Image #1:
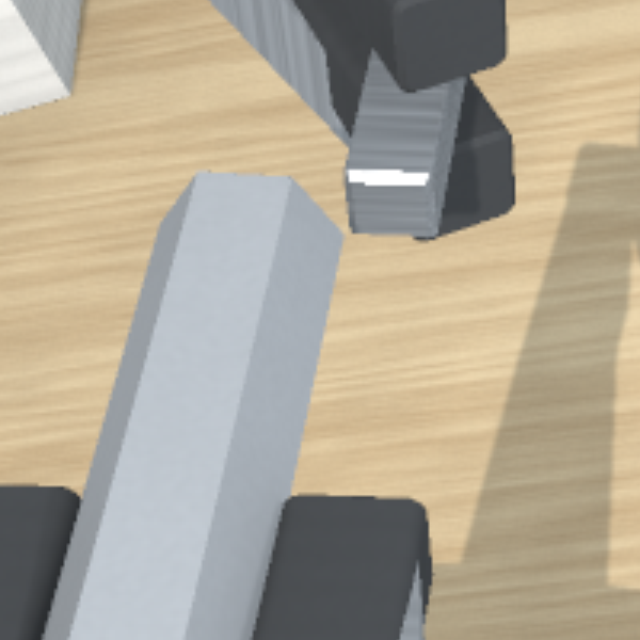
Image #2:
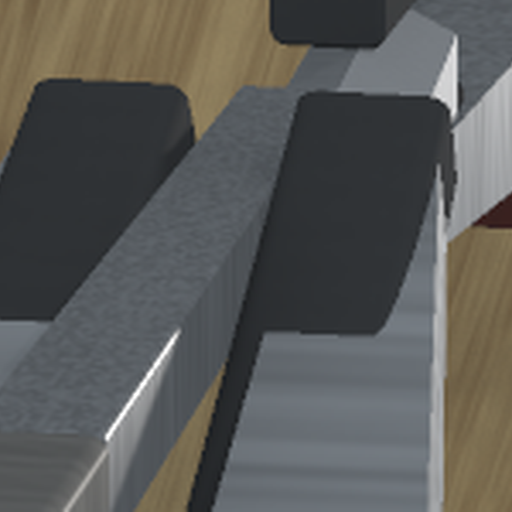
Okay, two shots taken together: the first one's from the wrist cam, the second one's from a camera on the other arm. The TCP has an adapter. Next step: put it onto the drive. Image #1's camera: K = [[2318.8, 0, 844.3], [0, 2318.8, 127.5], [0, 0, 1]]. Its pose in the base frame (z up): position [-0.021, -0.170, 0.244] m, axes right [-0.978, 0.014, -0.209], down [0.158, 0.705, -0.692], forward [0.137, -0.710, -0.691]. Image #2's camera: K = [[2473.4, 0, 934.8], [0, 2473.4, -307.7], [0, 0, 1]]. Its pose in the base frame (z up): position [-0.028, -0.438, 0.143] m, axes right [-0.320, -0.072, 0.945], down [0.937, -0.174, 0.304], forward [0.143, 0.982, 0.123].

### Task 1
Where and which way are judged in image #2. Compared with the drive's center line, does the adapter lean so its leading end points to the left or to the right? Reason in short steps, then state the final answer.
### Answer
Leading end at [302, 253]
30 mm back along its center line: [372, 104]
If it were straight, that would be at [390, 105]
The difference has a component of 18.4 px to the left
At about 12.91 px/mm, that's 18.4 / 12.91 = 1.4 mm
Its rear end leans asin(1.4 / 30) = 3° that way, so its leading end points to the right
So: right
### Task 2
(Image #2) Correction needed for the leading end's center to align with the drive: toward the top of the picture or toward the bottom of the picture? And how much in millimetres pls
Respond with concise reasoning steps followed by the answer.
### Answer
Leading end at [302, 253], drive at [290, 132]
Gap along the axis ≈ 2.5 mm
Pushed straight on, it lands at [293, 267]
Its miss has a component of 136.0 px toward the bottom of the picture
Scale that way ≈ 14.81 px/mm
Offset = 136.0 / 14.81 = 9.2 mm
So: up, 9.2 mm
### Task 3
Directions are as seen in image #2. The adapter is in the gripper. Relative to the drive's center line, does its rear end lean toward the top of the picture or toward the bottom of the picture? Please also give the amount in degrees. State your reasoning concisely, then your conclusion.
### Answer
Leading end at [302, 253]
30 mm back along its center line: [372, 104]
If it were straight, that would be at [390, 105]
The difference has a component of 1.1 px toward the top of the picture
At about 12.36 px/mm, that's 1.1 / 12.36 = 0.1 mm
Its rear end leans asin(0.1 / 30) = 0° that way
So: 0°
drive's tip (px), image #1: [389, 209]
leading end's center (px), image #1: [253, 226]
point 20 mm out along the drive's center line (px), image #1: [346, 423]
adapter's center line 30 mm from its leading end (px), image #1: [164, 585]
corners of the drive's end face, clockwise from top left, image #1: [349, 181], [424, 184], [429, 237], [355, 234]
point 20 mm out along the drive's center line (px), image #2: [355, 39]
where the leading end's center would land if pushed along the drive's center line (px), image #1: [259, 201]
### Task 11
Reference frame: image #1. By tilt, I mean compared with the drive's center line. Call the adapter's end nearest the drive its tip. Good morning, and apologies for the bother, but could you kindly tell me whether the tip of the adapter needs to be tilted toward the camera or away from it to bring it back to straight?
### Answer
Away
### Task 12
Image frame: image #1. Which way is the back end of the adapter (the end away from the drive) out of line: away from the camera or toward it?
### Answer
Away from the camera
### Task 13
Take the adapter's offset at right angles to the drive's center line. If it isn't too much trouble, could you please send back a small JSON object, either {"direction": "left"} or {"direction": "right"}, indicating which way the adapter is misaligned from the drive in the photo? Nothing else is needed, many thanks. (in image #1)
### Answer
{"direction": "left"}
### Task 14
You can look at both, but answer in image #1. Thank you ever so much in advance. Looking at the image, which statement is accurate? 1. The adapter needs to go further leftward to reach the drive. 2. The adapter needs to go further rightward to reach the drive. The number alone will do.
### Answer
2
